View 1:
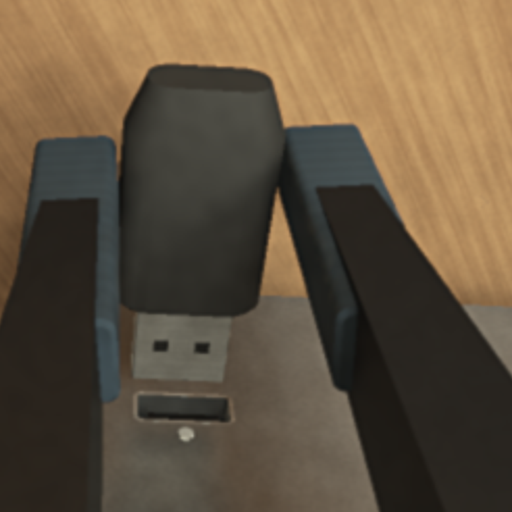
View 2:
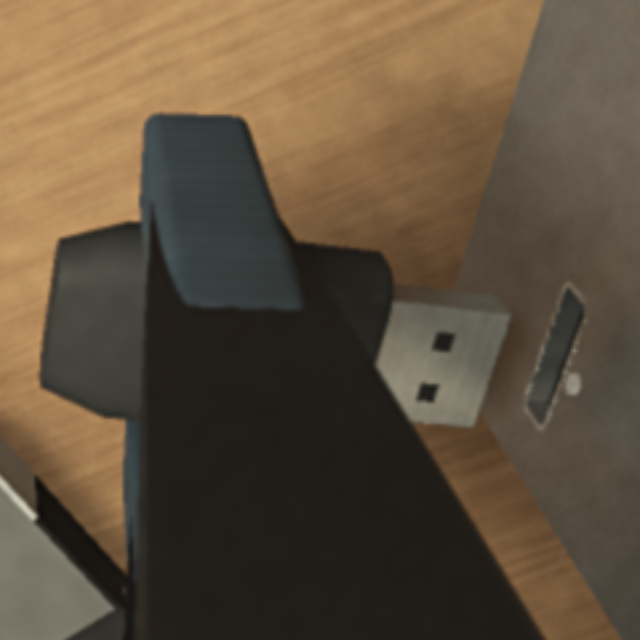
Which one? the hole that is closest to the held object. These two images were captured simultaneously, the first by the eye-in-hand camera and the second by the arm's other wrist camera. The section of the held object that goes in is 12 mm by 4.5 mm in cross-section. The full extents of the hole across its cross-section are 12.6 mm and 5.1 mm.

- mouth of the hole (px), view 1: x=183, y=408
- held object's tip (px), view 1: x=176, y=370
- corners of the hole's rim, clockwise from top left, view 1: x=136, y=394, x=228, y=397, x=231, y=422, x=137, y=418
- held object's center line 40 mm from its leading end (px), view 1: x=208, y=90
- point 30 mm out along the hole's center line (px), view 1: x=206, y=218
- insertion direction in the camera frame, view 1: [-0.07, 0.81, 0.58]
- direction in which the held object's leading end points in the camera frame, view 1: [-0.07, 0.81, 0.58]
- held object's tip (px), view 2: x=486, y=363
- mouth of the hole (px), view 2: x=554, y=357
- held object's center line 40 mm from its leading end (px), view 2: x=66, y=316
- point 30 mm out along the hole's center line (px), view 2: x=245, y=322
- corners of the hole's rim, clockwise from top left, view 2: x=567, y=284, x=587, y=308, x=542, y=428, x=524, y=402
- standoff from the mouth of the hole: 6.2 mm
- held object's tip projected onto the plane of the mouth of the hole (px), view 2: x=548, y=369
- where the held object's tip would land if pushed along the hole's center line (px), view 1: x=172, y=406

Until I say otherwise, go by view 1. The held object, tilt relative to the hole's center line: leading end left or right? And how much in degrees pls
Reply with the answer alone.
0°

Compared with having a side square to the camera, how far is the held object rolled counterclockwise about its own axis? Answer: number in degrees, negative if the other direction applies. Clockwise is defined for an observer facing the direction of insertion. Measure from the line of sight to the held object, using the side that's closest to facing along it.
7

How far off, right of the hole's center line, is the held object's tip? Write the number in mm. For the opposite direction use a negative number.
-1.5

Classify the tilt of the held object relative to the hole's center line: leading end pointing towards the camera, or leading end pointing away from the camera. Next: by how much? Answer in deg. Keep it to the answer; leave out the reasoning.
0°
